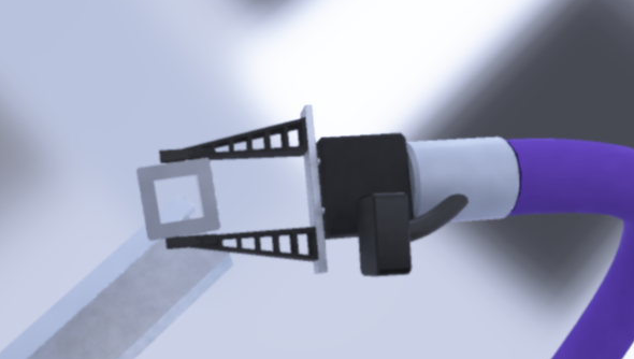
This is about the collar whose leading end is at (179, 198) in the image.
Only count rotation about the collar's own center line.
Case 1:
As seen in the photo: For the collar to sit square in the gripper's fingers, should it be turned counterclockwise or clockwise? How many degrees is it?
clockwise, 6°
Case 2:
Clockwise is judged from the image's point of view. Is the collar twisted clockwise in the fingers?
no
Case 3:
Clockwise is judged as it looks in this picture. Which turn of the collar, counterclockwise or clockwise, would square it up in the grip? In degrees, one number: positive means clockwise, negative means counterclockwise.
6
